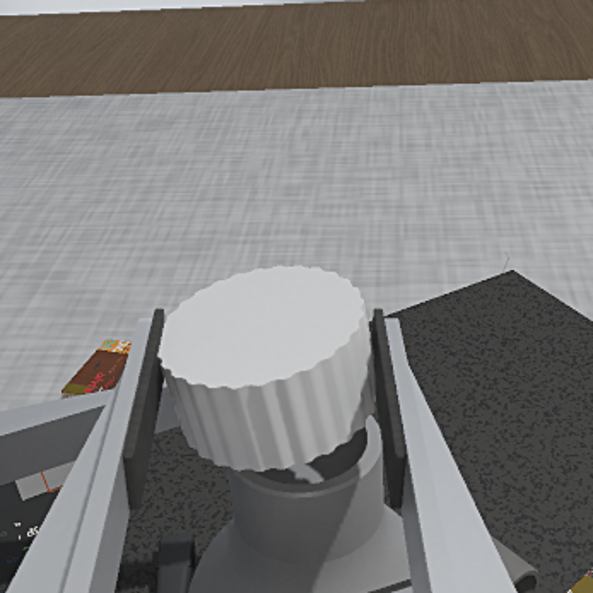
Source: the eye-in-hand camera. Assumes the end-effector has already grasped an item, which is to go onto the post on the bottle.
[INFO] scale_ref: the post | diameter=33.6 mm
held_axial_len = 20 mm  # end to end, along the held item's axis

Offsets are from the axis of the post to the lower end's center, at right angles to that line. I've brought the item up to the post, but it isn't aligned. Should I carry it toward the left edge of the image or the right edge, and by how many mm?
The right edge, 4.1 mm
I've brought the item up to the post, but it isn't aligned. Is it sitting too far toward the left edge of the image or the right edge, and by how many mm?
The left edge, 4.1 mm
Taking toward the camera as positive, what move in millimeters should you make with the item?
-2.8 mm
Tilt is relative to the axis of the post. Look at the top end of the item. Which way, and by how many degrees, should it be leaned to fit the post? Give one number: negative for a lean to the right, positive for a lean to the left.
-7°
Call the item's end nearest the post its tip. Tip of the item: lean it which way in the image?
Left
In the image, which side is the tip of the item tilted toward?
Right
